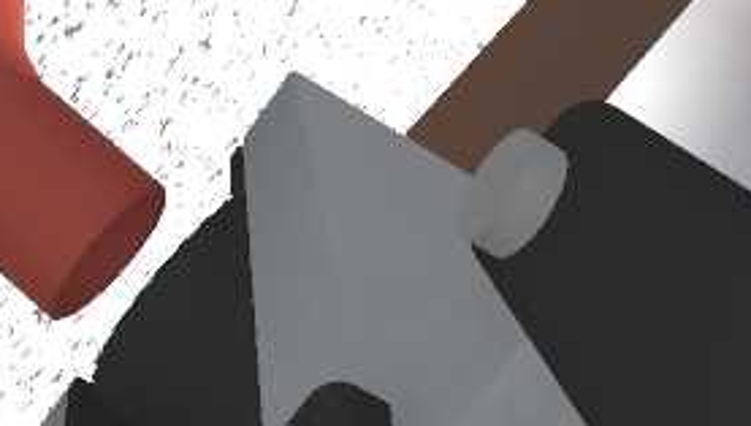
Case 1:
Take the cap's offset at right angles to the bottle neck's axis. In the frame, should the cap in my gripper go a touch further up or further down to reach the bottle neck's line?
down
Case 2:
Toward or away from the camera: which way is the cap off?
Away from the camera
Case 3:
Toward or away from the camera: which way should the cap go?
Toward the camera
